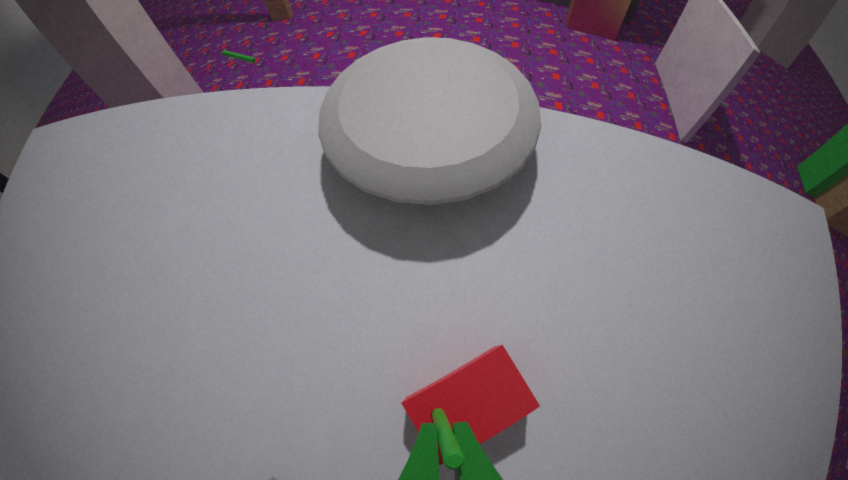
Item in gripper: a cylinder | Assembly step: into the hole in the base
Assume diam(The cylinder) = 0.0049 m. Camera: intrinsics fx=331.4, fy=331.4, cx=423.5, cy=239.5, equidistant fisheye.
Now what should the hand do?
Swing the cylinder's tail end 4.5° left and 2.3° toward the top of the picture, pivoting on its tip. Move the cylinder 0.8 mm toward the bottom of the picture. Then push it straight in.
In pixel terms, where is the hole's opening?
(437, 415)
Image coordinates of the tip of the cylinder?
(438, 414)
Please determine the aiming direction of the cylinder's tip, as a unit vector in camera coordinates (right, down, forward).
[-0.03, 0.31, 0.95]
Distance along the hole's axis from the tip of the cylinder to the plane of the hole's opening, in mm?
Unclear from nearly end-on: roughly 0 to 5 mm. A look from the side would settle it.
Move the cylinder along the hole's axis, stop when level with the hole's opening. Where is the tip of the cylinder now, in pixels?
(438, 413)
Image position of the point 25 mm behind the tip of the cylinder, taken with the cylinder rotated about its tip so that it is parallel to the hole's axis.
(437, 427)
